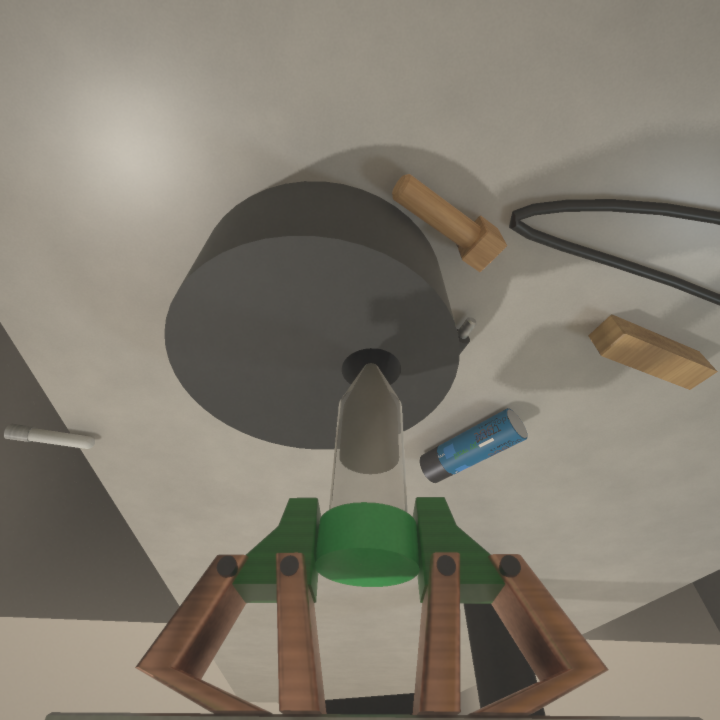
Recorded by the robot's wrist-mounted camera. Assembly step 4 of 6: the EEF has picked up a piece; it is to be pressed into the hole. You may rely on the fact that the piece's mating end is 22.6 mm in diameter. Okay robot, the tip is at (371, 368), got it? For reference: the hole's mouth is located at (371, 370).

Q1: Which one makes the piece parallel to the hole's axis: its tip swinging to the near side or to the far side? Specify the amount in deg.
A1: 0.8° to the near side
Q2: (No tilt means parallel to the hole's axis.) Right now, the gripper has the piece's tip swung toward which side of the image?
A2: Right
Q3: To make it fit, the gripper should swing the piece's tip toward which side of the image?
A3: Left
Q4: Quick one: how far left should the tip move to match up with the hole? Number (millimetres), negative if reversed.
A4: 0
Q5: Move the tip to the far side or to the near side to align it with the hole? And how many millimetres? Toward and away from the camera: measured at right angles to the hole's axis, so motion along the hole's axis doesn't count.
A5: 3 mm to the far side
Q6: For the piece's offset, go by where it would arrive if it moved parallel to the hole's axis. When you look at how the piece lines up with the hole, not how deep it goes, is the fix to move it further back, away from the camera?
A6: Yes
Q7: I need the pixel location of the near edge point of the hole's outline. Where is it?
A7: (370, 348)
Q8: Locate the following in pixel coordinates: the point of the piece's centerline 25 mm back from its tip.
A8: (370, 418)
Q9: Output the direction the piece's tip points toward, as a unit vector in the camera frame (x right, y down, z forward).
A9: [0.04, -0.68, 0.73]
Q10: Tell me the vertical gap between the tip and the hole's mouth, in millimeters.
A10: 2
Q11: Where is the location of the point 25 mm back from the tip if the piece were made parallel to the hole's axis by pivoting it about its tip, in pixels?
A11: (372, 418)
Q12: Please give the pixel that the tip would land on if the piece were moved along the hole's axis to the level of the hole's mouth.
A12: (370, 365)
